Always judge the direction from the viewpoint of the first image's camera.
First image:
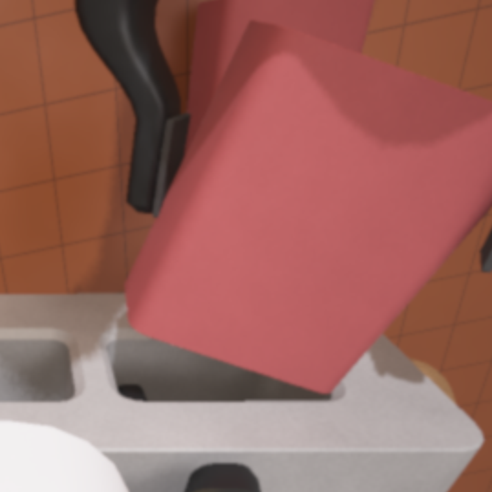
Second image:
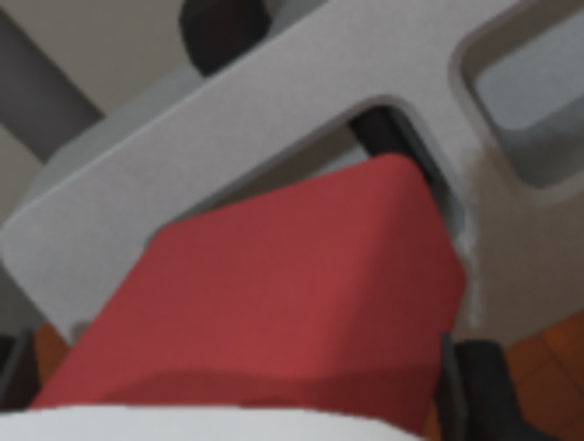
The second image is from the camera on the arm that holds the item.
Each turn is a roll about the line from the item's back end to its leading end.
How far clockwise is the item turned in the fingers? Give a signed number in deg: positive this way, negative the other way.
-27
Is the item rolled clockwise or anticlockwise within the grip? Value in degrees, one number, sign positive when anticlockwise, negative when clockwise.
27
